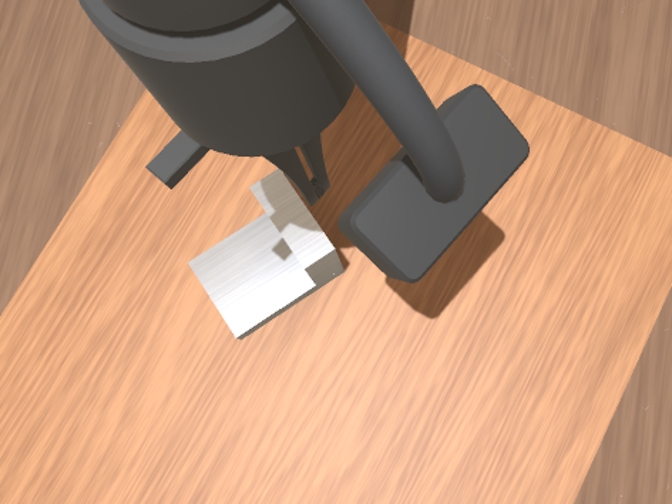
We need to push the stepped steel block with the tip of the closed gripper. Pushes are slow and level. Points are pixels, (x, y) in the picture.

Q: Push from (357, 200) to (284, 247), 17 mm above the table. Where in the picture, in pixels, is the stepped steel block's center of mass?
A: (281, 249)

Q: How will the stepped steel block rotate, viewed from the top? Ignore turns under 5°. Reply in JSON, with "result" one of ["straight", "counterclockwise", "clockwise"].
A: {"result": "straight"}
